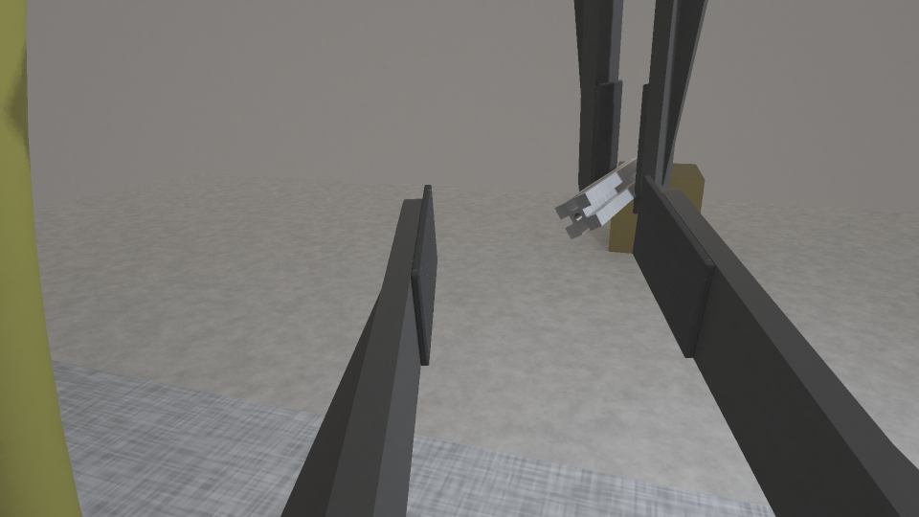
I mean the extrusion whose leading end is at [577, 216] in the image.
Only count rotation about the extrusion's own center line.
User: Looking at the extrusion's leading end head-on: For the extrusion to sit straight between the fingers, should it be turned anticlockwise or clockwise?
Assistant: clockwise
